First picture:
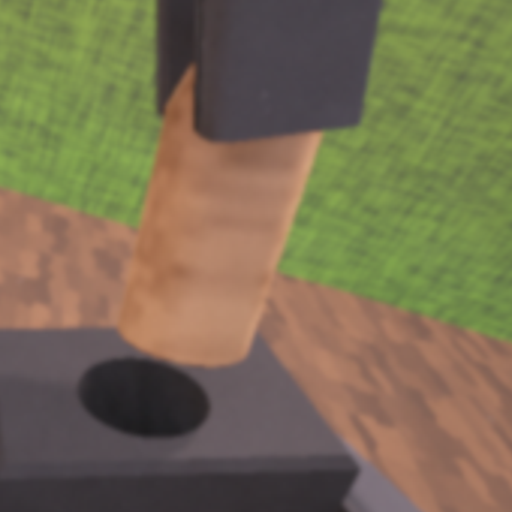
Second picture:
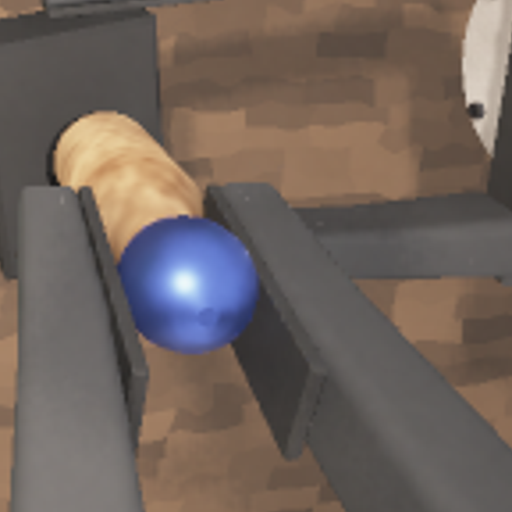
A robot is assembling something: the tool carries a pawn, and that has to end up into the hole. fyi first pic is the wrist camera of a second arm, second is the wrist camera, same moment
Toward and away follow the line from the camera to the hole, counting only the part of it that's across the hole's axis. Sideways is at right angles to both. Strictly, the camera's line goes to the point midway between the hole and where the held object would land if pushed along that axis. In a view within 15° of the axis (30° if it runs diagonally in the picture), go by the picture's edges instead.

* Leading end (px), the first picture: (179, 339)
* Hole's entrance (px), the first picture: (142, 394)
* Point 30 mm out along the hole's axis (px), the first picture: (180, 229)
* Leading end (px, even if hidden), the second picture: (103, 159)
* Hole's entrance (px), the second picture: (93, 160)
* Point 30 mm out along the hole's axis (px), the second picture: (148, 218)
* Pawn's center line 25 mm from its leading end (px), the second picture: (131, 201)
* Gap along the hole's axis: 10 mm
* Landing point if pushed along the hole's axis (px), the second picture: (86, 142)
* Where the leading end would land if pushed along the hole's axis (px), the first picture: (167, 389)
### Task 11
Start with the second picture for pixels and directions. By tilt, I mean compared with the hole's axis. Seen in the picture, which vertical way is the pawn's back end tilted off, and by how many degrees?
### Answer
Up, 3.8°
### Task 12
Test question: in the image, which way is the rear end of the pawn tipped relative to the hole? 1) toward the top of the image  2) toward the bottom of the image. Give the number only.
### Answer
1
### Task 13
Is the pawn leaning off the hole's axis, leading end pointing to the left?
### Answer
No
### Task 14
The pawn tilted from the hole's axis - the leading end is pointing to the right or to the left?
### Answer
Right
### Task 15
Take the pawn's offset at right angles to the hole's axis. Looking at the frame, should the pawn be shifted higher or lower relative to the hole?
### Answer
Lower
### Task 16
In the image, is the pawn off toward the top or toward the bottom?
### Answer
Top
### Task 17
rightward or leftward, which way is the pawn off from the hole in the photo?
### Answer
leftward
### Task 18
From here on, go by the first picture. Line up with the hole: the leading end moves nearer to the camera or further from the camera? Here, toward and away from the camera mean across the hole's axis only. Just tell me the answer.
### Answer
Nearer
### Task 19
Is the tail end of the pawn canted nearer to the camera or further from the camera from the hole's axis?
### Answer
Further
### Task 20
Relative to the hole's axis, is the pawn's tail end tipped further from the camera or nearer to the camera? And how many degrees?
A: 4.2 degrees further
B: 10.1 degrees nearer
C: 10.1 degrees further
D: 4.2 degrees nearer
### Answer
C
